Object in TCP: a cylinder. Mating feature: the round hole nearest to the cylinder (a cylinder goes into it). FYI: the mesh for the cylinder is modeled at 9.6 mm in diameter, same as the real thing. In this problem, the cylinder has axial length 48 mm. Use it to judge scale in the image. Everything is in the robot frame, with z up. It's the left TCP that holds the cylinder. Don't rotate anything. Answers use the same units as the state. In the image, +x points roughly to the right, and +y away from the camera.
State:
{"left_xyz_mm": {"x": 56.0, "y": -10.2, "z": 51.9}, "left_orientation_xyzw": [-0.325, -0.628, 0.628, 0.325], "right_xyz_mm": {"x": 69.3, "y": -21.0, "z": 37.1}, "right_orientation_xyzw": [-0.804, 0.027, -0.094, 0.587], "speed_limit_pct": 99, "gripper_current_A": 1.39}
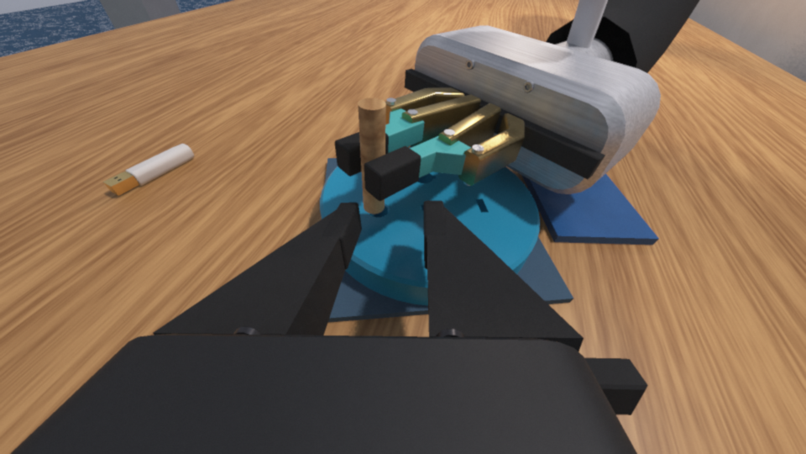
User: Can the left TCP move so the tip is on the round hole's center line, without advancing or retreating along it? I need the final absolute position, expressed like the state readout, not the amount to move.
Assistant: {"x": 58.3, "y": -2.9, "z": 51.9}
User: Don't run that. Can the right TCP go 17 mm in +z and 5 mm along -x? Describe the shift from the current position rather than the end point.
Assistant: {"x": -5.0, "y": 0.0, "z": 17.0}
